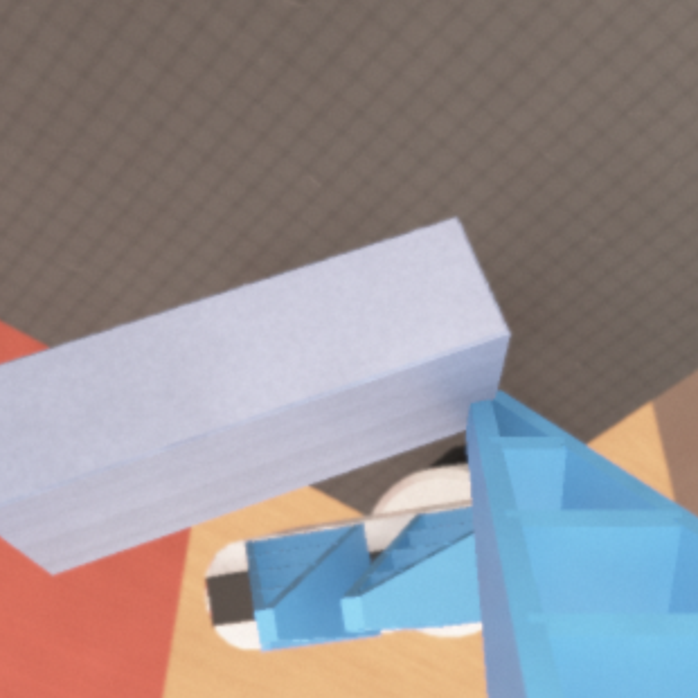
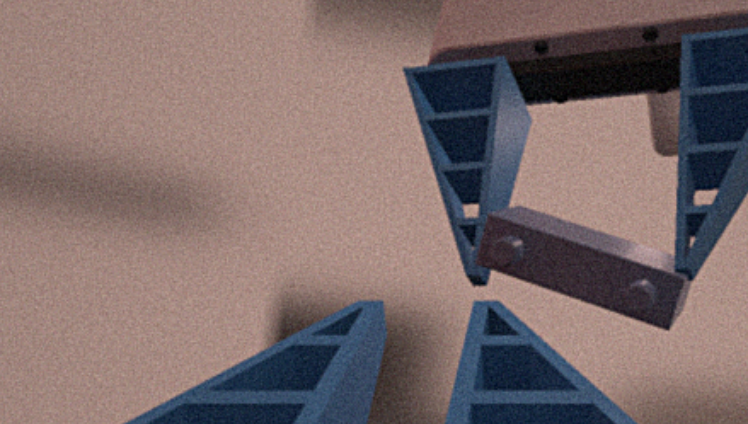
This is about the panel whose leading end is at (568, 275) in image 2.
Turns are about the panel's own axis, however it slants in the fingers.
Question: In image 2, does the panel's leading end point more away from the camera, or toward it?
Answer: toward
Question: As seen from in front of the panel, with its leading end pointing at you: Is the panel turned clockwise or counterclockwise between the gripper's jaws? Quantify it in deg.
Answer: clockwise, 20°
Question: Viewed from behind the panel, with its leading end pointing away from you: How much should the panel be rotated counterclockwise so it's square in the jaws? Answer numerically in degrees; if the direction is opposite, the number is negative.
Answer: -20
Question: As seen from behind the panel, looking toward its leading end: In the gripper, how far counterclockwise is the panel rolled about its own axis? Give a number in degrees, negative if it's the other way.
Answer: 20
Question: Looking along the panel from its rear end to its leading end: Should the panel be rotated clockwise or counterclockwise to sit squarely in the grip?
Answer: clockwise
